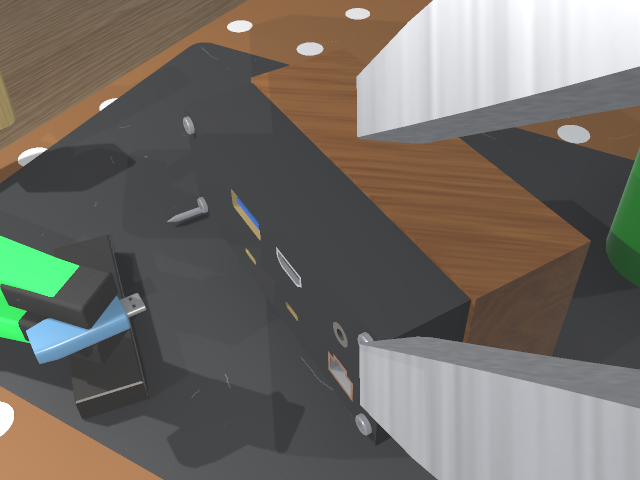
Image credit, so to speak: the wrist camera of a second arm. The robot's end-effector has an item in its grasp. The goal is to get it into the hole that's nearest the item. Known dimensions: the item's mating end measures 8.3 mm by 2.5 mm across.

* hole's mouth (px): (250, 256)
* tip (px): (142, 301)
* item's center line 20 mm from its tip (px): (85, 324)
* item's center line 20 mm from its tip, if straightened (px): (85, 324)
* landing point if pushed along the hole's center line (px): (250, 255)
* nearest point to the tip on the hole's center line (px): (142, 301)
